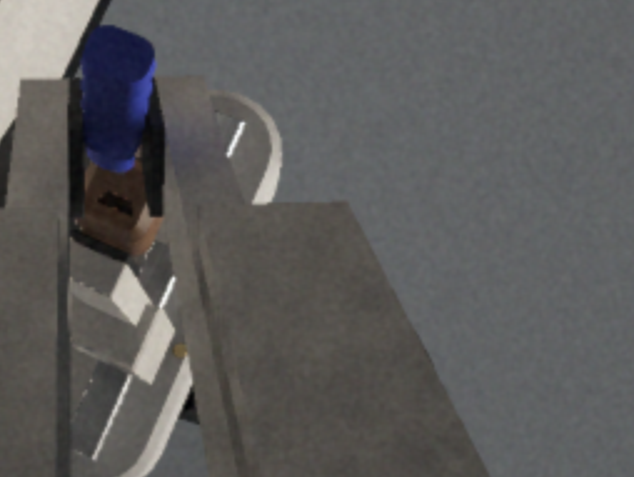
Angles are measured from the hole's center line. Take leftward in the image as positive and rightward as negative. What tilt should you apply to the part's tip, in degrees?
-7°
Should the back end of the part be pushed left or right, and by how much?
Left, 7°
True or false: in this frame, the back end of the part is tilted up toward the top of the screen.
False
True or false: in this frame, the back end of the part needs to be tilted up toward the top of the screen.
True
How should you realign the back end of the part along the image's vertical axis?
Tilt it up
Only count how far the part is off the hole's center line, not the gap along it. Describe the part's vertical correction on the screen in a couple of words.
Move it down
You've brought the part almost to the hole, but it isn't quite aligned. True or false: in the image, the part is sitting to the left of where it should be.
False
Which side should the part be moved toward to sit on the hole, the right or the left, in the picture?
left
